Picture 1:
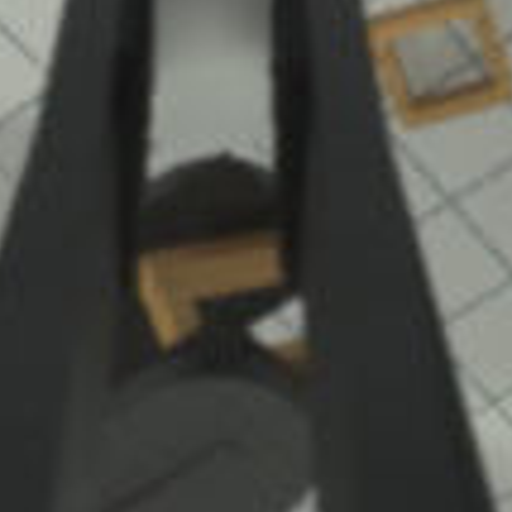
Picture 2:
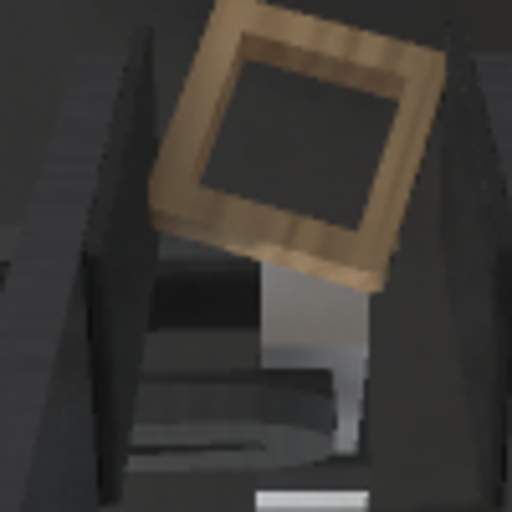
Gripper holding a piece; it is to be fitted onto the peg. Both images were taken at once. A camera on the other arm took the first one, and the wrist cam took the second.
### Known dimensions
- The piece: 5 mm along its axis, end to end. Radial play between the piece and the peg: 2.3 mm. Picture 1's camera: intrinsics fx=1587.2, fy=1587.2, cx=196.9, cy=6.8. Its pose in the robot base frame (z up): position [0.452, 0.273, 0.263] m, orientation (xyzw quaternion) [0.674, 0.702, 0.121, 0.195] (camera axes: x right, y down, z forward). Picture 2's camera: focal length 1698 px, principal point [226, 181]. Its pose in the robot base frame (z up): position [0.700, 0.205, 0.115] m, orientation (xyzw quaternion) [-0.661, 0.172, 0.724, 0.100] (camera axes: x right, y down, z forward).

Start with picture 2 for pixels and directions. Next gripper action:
Twist the piece 17.7° counterclockwise, as seen from its back end. Shift the piece 5.8 mm towards the camera. Then slide it straight on.
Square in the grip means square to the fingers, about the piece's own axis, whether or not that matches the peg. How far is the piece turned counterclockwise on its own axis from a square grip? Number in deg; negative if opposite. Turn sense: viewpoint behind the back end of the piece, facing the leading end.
-17.7
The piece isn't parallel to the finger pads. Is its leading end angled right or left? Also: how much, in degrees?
0.0°
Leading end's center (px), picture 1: [262, 295]
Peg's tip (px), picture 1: [212, 113]
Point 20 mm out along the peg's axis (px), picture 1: [209, 264]
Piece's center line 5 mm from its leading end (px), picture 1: [260, 330]
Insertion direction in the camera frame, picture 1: [0.01, -0.87, -0.50]
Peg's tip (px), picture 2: [313, 294]
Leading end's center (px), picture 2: [299, 153]
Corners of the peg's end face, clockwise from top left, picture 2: [260, 243], [366, 243], [368, 345], [259, 345]
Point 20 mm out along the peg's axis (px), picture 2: [315, 224]
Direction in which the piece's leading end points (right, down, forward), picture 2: [0.04, 0.38, 0.92]
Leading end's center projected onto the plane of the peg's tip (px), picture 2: [299, 240]
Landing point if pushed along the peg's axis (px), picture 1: [268, 121]
